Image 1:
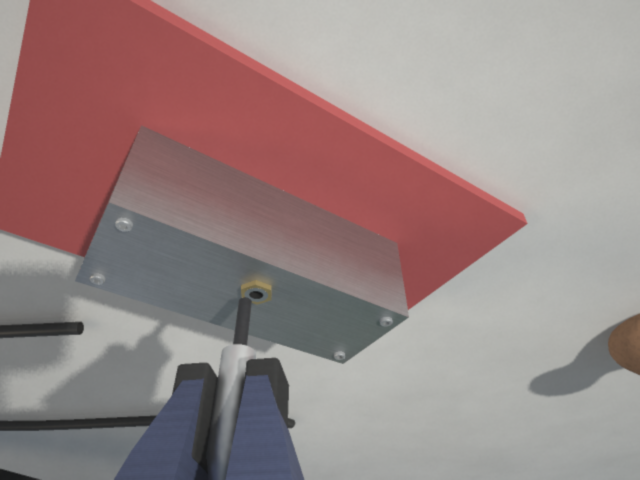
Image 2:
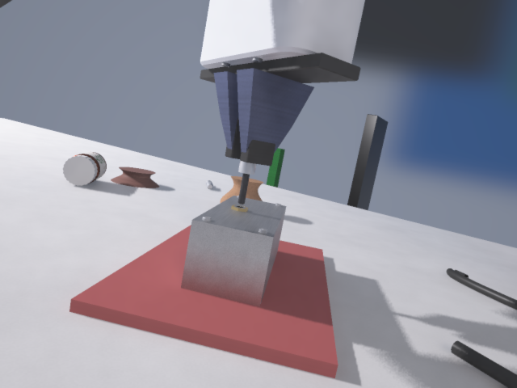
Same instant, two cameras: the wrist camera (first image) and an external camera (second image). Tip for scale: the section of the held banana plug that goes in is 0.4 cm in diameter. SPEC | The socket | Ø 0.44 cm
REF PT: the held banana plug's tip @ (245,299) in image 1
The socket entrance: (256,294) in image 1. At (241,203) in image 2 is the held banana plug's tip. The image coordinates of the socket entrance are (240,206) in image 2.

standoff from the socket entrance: 0.25 cm
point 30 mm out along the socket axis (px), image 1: (247,387)
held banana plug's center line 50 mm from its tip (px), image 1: (223,477)
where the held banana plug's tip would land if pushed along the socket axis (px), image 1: (246,293)
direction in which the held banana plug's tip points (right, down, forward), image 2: [-0.18, 0.97, 0.14]
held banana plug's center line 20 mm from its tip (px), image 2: (247,169)
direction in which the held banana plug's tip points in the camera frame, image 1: [0.00, -0.73, 0.68]
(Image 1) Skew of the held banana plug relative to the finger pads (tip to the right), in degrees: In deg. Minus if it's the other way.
0.1
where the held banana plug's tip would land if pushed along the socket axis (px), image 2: (240,208)
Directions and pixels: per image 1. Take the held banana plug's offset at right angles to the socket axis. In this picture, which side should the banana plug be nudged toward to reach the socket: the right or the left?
It should be nudged toward the right.
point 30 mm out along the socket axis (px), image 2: (249,156)
